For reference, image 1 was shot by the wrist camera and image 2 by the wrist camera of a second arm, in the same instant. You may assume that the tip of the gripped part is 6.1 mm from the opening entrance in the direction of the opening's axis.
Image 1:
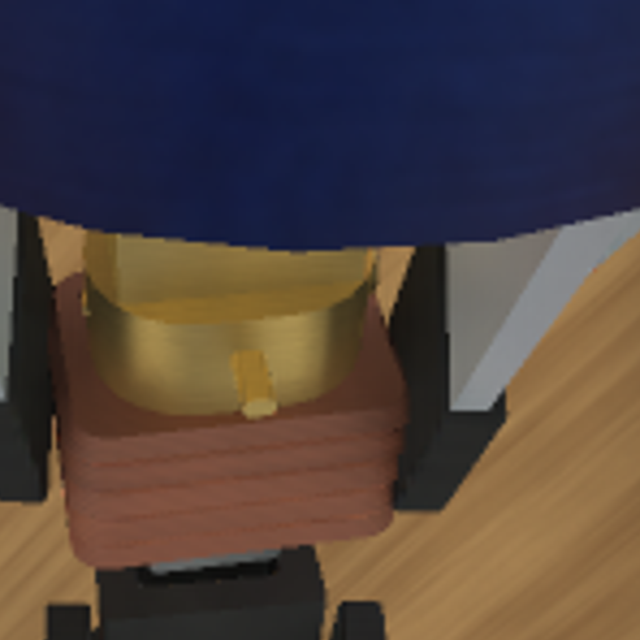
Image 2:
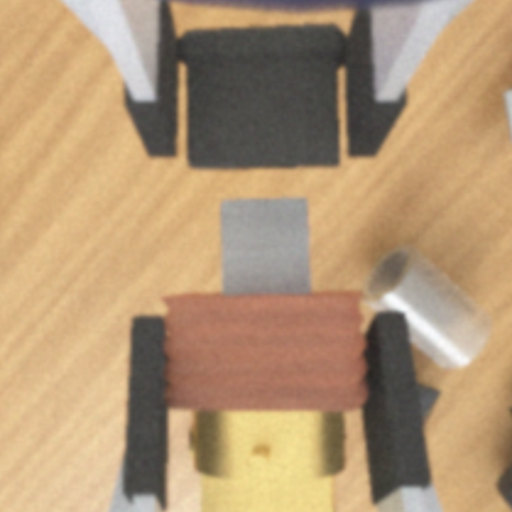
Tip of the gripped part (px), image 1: (213, 557)
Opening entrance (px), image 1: (207, 566)
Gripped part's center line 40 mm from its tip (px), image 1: (225, 301)
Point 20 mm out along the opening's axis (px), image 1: (210, 450)
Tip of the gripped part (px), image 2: (264, 198)
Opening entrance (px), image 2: (265, 167)
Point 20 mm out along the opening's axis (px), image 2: (268, 273)
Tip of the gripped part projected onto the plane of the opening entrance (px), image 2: (263, 165)
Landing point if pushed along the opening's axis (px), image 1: (212, 590)
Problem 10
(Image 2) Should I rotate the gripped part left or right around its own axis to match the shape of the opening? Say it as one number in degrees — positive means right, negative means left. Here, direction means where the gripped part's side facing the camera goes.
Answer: 2
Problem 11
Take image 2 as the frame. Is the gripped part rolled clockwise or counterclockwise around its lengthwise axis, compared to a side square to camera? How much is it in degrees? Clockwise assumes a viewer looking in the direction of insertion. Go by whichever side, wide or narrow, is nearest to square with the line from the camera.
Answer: Counterclockwise, 6 degrees
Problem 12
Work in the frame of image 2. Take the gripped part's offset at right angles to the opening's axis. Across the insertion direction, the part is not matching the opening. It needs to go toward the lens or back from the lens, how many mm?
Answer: Back from the lens, 4.0 mm.
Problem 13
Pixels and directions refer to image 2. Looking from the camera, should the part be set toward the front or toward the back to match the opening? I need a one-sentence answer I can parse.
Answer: It should be set toward the back.
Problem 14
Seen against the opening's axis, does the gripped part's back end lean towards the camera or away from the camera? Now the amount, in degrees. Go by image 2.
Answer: Towards, 4 degrees
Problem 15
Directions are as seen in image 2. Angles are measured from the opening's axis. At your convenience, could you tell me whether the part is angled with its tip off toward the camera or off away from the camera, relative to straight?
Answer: Away
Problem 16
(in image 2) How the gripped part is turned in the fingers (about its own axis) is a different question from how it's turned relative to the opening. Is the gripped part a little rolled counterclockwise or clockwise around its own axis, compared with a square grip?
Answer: Counterclockwise
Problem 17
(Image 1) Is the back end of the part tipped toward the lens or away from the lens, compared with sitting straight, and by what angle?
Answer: Toward the lens, 4°
